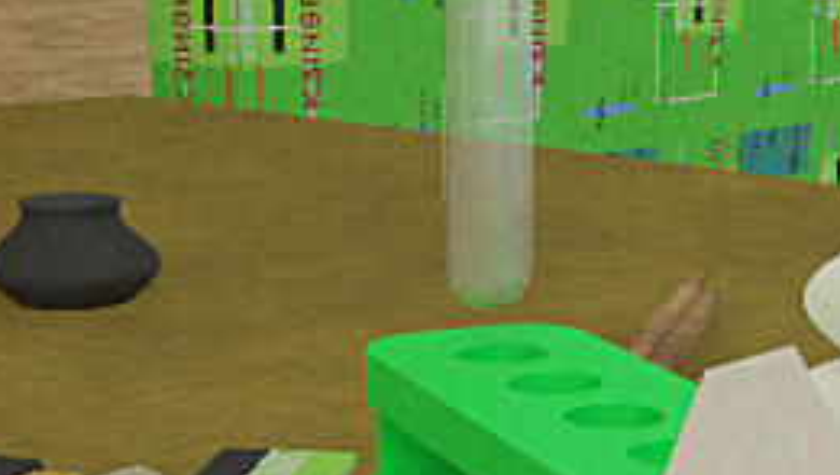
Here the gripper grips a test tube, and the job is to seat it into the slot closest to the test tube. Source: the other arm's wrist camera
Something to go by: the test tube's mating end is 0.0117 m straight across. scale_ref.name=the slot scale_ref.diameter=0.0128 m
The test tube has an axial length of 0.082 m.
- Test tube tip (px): (488, 307)
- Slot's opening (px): (500, 352)
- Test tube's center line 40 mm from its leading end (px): (488, 10)
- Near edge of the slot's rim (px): (500, 363)
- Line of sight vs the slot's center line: 76.4°
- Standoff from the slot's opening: 7.7 mm
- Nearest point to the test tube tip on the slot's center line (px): (500, 298)
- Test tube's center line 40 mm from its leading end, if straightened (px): (488, 10)
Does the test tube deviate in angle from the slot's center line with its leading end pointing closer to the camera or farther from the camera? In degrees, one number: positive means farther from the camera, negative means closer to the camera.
0.0
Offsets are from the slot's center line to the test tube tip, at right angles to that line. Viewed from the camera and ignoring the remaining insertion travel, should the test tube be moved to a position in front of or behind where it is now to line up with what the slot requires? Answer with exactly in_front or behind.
behind
